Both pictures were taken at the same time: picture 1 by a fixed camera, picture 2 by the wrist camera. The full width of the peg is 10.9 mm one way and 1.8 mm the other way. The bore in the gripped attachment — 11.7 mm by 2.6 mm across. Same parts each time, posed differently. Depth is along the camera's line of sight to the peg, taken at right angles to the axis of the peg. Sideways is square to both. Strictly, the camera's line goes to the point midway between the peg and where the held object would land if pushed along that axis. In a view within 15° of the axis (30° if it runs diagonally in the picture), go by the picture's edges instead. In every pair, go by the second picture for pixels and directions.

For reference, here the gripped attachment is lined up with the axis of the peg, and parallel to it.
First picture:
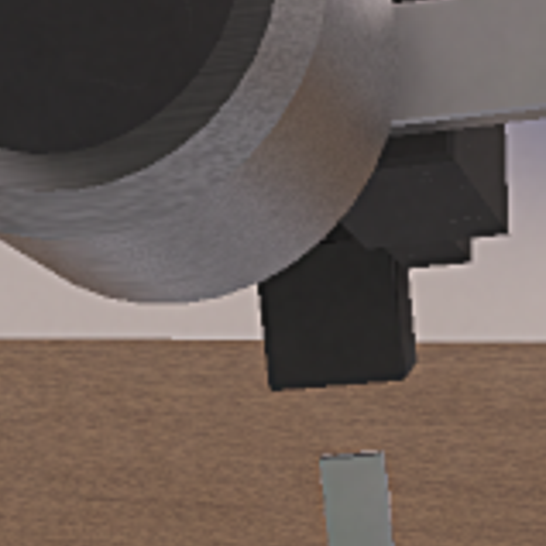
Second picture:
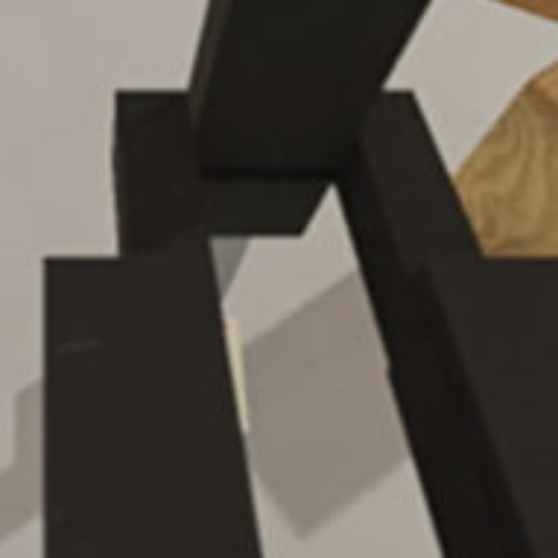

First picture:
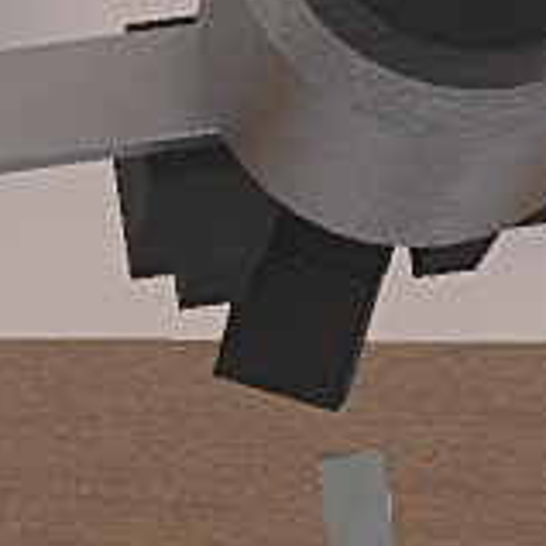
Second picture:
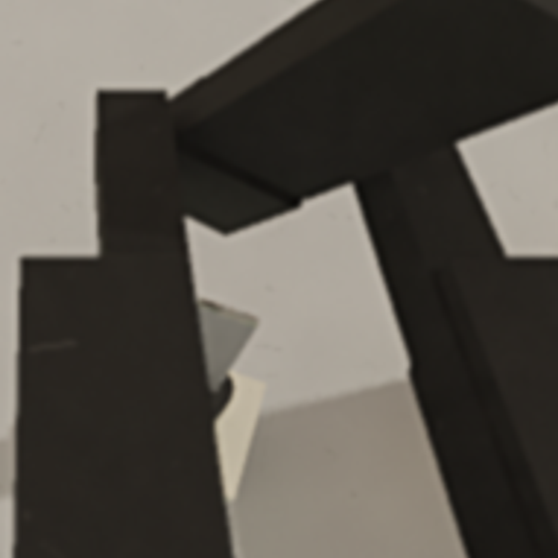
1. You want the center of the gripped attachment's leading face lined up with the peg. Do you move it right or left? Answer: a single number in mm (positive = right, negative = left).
15.2
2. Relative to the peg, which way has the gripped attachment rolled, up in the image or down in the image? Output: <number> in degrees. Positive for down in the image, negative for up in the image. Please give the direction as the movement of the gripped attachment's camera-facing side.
1
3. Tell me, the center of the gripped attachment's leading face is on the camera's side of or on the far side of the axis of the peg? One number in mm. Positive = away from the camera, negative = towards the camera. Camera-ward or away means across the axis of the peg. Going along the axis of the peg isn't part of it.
17.2
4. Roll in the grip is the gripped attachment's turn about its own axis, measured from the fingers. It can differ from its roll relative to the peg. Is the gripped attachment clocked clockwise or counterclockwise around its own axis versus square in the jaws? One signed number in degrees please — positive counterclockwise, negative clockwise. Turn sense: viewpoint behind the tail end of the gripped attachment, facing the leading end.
-21
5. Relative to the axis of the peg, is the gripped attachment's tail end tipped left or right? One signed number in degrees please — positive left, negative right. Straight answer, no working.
-22

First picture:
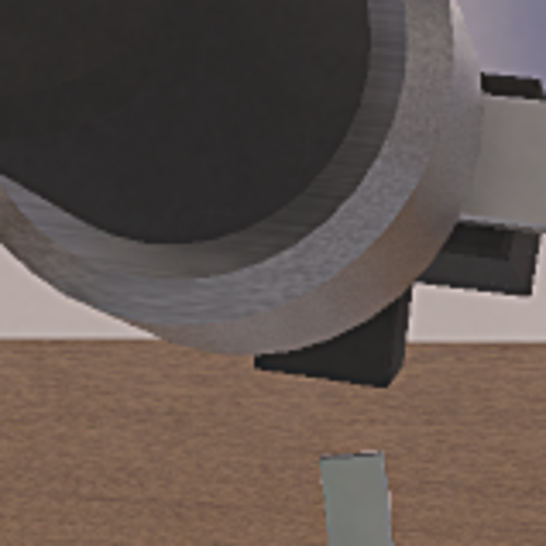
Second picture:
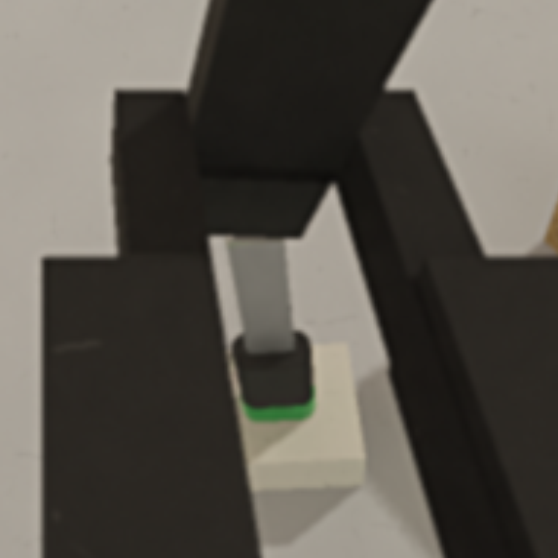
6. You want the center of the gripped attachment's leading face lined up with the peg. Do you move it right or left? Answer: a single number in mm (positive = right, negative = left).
2.4
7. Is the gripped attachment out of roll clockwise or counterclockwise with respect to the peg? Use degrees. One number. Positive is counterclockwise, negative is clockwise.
-3
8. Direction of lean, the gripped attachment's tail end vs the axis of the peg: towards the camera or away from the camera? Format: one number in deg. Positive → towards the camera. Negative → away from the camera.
5
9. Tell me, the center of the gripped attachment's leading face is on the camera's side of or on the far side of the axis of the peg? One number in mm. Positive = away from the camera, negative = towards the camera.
0.4
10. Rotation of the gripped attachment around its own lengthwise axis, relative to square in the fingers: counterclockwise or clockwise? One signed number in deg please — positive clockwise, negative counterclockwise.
3
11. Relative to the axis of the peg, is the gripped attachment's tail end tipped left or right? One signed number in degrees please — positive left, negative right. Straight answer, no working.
-13
